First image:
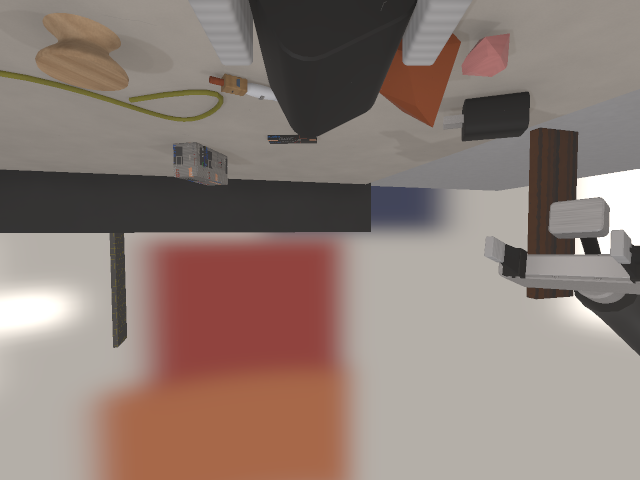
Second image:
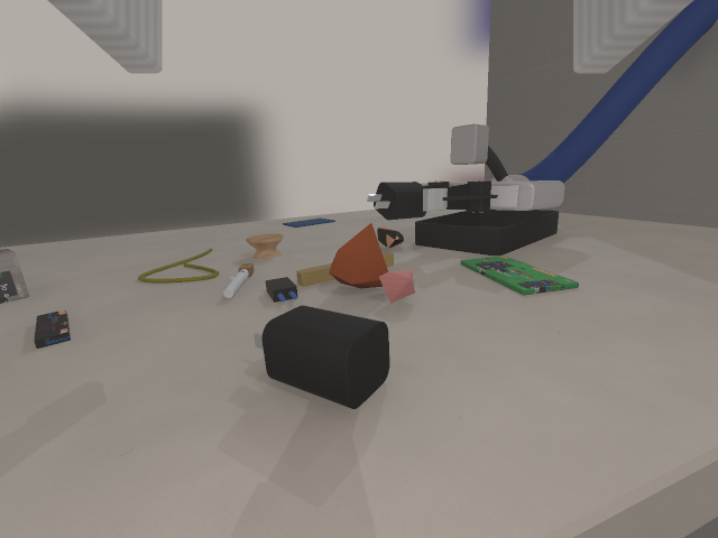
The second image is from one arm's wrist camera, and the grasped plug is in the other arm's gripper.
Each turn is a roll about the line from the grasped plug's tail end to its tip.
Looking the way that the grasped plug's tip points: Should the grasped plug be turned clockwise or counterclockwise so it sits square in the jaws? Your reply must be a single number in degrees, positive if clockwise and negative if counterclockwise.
+27
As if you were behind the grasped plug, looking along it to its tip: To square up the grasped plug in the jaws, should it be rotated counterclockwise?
no
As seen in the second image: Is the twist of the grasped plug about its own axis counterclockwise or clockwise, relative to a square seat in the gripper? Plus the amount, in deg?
clockwise, 27 deg
